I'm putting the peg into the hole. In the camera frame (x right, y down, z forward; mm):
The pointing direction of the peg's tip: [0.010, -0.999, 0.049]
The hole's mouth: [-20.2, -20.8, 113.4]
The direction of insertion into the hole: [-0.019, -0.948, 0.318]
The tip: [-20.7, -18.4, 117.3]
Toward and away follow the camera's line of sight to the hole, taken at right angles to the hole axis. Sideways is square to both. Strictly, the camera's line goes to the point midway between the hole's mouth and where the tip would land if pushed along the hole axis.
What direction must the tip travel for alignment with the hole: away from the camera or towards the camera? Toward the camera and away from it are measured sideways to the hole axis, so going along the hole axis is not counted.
Towards
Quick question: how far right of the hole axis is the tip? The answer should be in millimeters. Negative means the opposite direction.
0.3
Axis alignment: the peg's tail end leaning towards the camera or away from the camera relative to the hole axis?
Away
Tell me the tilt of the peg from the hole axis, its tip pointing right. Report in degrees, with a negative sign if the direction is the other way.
-1
